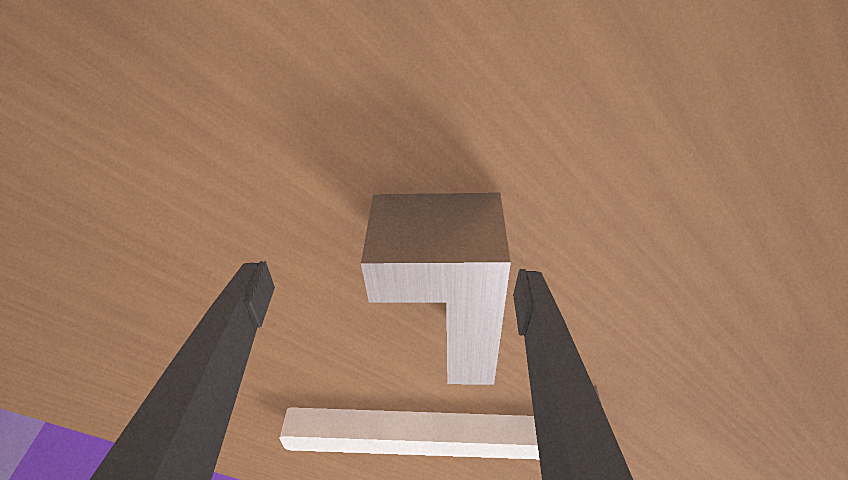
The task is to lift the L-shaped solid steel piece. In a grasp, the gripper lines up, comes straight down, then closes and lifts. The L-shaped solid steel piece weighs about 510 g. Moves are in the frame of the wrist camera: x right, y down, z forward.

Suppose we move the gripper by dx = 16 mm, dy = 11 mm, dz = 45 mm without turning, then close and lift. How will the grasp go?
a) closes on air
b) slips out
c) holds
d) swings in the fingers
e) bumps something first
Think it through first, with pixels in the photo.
Open fingertips: (355, 294) and (534, 299)
Their height above the table: 21 mm
Way in: clear.
The fingers overlap it by 13 mm from their tips.
Width at the pads: 19 mm
Once gripped, the pads press on it head-on.
Weight: about 510 g
Center of mass: (456, 284), 6 mm horizontally from the middle of where it's gripped
The pads can hold that.
Answer: c
